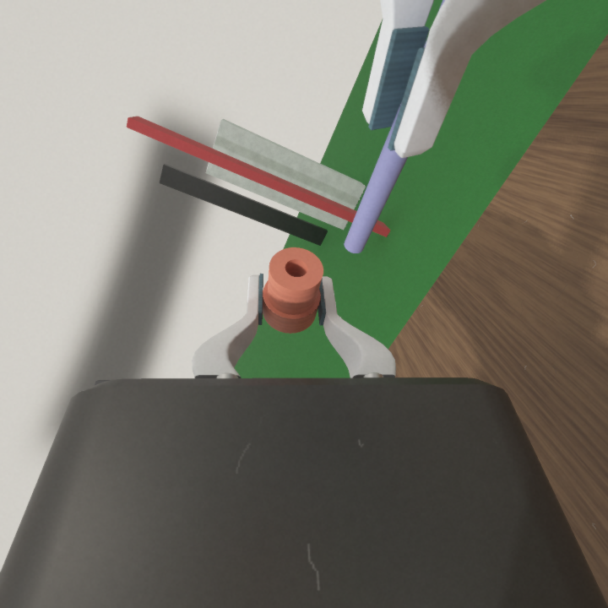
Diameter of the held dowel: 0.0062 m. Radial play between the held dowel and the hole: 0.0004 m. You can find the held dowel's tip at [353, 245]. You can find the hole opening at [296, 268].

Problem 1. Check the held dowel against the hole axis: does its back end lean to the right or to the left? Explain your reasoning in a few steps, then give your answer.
Tip at [353, 245]
30 mm back along its center line: [392, 160]
If it were straight, that would be at [385, 158]
The difference has a component of 6.8 px to the right
At about 4.28 px/mm, that's 6.8 / 4.28 = 1.6 mm
Its back end leans asin(1.6 / 30) = 3° that way, so its tip points to the left
So: right

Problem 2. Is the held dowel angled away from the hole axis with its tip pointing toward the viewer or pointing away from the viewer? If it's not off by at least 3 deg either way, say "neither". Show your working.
Tip at [353, 245]
30 mm back along its center line: [392, 160]
If it were straight, that would be at [385, 158]
The difference has a component of 0.0 px away from the viewer
At about 2.44 px/mm, that's 0.0 / 2.44 = 0.0 mm
Its back end leans asin(0.0 / 30) = 0° that way
So: neither

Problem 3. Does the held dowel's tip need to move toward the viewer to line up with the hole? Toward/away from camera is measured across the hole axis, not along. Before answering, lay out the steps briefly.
Tip at [353, 245], hole at [296, 268]
Gap along the axis ≈ 4.7 mm
Pushed straight in, it lands at [350, 255]
Its miss has a component of 25.7 px away from the viewer
Scale that way ≈ 2.43 px/mm
Offset = 25.7 / 2.43 = 10.6 mm
So: yes

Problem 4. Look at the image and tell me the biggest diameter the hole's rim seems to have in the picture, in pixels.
23 px

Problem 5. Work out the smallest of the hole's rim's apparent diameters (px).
18 px

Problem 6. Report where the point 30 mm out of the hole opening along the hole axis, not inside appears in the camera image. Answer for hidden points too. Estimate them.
[310, 186]
